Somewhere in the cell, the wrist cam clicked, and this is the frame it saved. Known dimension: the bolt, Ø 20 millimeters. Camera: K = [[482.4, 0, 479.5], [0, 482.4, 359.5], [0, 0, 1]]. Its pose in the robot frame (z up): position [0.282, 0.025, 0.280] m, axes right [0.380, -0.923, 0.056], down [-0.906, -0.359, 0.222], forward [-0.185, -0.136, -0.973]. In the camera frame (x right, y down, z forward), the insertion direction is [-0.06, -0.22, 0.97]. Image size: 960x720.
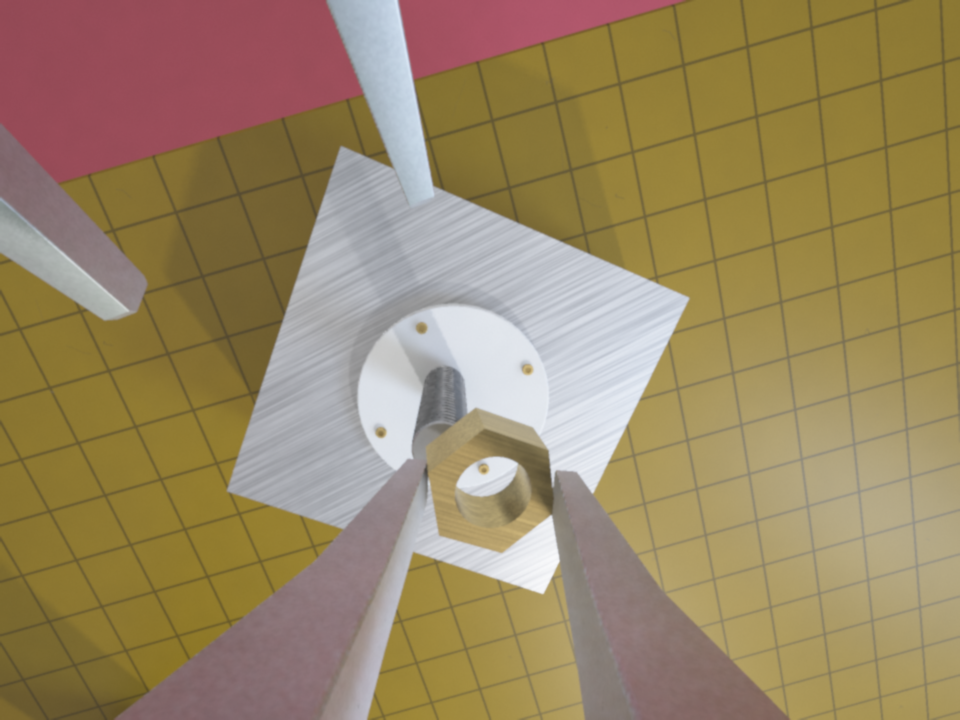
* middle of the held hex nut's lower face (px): (483, 464)
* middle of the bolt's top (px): (441, 449)
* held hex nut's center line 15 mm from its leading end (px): (492, 489)
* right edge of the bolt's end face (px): (468, 448)
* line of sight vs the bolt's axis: 23°
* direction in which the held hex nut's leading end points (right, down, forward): [-0.14, -0.23, 0.96]
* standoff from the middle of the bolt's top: 13.3 mm
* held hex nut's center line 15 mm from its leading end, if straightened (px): (487, 489)
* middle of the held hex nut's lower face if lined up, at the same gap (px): (440, 467)
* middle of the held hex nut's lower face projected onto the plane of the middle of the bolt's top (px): (481, 447)
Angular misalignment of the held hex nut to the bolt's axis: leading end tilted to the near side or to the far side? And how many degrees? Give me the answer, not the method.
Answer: near side, 1°
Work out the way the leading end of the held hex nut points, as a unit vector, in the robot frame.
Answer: [-0.02, 0.08, -1.00]
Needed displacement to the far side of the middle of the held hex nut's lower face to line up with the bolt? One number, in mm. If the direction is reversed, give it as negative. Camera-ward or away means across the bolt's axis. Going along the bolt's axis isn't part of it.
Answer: 0.1
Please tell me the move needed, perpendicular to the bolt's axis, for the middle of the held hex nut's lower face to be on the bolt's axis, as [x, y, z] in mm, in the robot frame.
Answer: [-5.5, 11.8, 0.0]
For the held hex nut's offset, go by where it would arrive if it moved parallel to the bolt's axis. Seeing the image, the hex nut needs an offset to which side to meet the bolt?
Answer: The left
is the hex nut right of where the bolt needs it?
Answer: yes
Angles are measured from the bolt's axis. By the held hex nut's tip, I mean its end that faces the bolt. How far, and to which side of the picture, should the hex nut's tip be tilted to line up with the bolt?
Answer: 5° to the right
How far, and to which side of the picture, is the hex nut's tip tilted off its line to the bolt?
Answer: 5° to the left
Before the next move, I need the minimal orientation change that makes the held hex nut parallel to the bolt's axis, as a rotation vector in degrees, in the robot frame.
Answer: [-5, -1, 0]
